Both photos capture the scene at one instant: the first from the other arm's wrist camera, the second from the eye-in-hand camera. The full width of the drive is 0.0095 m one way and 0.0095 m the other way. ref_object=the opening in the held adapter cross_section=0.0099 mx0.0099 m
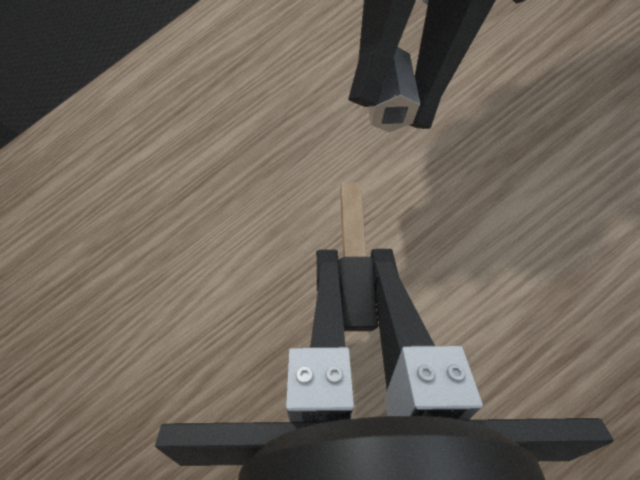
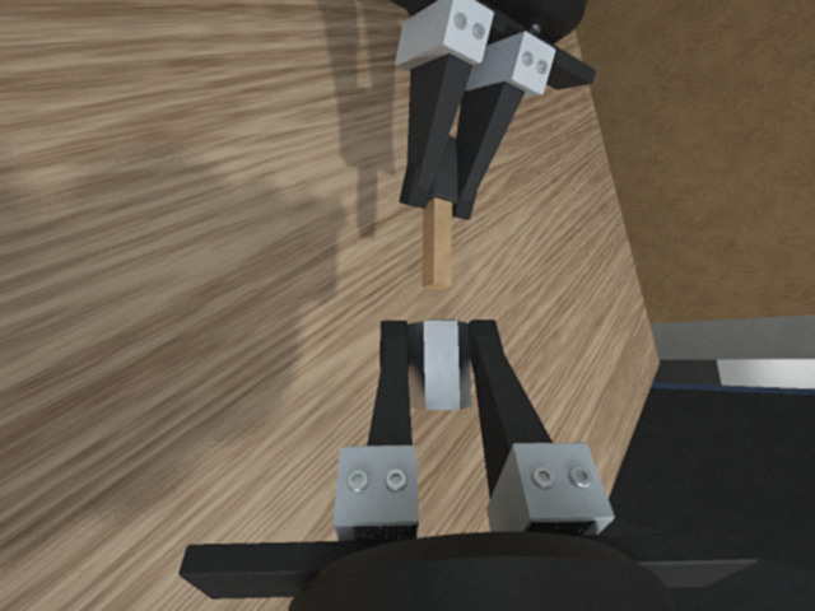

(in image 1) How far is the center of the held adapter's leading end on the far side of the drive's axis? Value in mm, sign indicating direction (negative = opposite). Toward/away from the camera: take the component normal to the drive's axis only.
-21.7
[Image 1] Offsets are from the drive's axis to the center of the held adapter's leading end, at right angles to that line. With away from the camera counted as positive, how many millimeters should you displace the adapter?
21.7 mm
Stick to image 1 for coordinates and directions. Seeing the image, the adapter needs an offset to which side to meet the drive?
The left
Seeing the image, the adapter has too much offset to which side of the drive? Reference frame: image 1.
The right
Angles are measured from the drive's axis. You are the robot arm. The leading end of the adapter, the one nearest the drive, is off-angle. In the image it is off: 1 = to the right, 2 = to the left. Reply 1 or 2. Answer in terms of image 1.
1
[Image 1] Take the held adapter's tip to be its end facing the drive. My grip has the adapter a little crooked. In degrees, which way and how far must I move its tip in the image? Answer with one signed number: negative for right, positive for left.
2°
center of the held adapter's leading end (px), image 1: (394, 115)
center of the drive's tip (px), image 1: (350, 187)
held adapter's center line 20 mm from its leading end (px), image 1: (388, 80)
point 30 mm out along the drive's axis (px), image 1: (347, 136)
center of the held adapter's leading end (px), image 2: (437, 322)
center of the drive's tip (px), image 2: (436, 286)
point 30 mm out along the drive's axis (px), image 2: (436, 356)
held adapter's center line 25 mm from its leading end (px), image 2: (439, 395)
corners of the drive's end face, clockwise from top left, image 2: (421, 287), (433, 283), (452, 286), (439, 290)
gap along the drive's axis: 19.4 mm
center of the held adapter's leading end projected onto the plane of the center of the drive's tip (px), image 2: (438, 268)
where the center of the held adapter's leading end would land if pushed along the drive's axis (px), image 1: (399, 153)
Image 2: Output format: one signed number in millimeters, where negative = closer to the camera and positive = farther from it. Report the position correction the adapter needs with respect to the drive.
31.1
